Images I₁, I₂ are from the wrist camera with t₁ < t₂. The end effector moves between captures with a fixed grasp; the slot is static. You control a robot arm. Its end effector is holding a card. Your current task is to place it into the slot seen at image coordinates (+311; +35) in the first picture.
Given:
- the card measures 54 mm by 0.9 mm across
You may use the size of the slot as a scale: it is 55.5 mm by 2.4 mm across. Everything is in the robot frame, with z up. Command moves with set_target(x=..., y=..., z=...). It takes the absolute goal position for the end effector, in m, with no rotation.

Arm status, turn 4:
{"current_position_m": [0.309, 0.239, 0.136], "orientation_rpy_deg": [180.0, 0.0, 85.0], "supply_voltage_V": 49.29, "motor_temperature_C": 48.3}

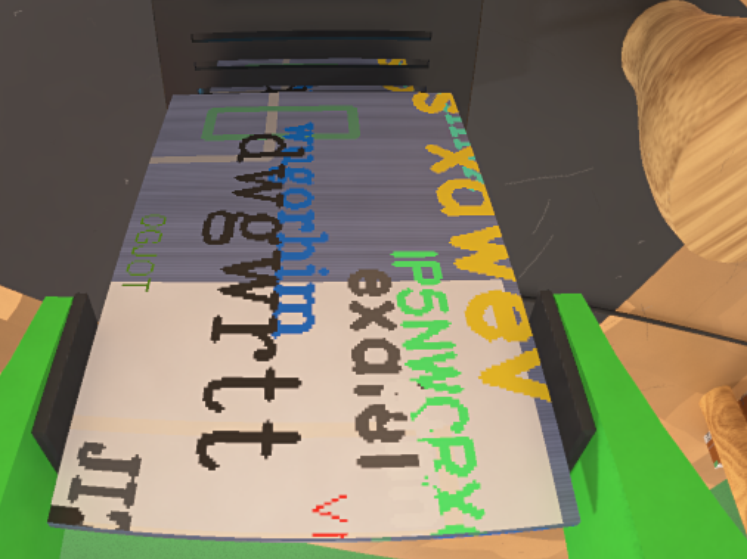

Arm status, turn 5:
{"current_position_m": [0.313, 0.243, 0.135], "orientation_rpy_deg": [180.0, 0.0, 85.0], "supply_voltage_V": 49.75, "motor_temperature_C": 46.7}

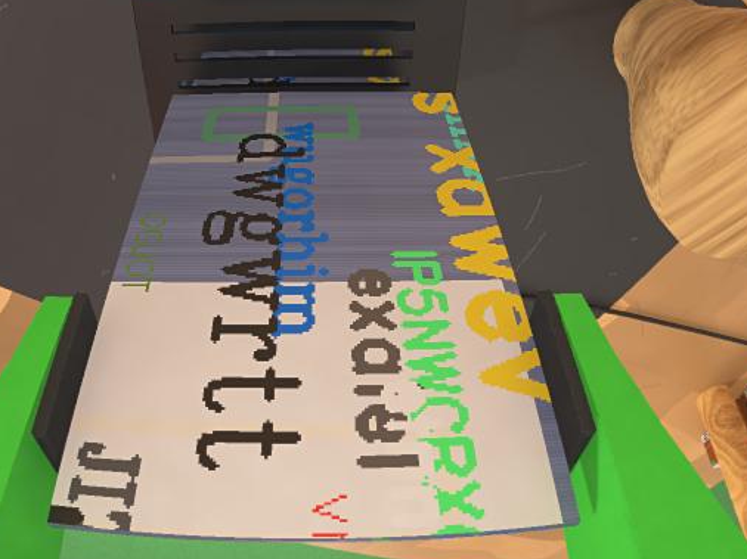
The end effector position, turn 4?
[0.309, 0.239, 0.136]
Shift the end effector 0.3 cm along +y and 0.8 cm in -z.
set_target(x=0.313, y=0.246, z=0.127)
